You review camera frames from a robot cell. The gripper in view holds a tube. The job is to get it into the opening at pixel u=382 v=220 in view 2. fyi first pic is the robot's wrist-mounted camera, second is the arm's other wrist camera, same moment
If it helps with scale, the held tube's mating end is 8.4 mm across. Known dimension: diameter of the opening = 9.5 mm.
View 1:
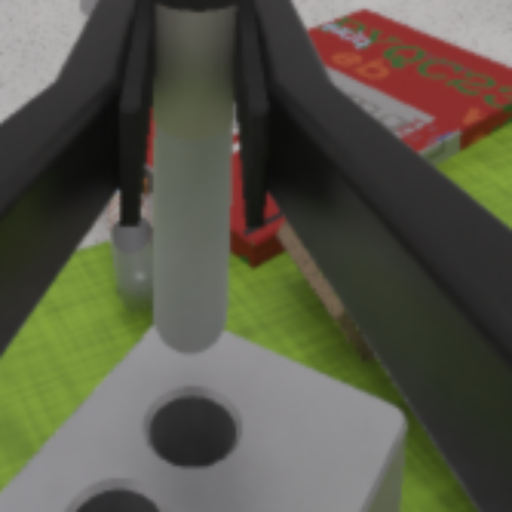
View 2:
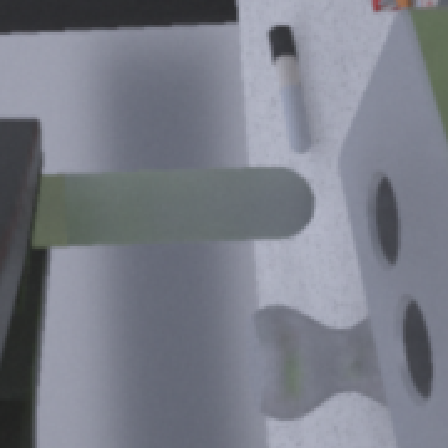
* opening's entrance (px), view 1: (192, 425)
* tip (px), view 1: (189, 343)
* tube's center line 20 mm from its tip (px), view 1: (192, 186)
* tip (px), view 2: (313, 201)
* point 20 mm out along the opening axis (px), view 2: (197, 227)
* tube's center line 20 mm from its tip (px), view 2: (137, 207)
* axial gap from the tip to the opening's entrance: 6.2 mm
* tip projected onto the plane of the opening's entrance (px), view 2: (368, 199)
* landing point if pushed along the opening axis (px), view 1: (188, 388)
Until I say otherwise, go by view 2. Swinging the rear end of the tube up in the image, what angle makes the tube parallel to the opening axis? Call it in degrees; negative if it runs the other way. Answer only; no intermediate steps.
0
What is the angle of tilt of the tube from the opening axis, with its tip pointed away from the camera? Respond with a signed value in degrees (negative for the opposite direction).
0
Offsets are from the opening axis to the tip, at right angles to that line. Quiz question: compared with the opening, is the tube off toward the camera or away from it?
Away from it
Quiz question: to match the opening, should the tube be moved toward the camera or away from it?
Toward it
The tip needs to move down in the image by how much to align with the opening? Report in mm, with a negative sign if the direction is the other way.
2.4
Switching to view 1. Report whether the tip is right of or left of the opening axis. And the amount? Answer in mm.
0.5 mm left
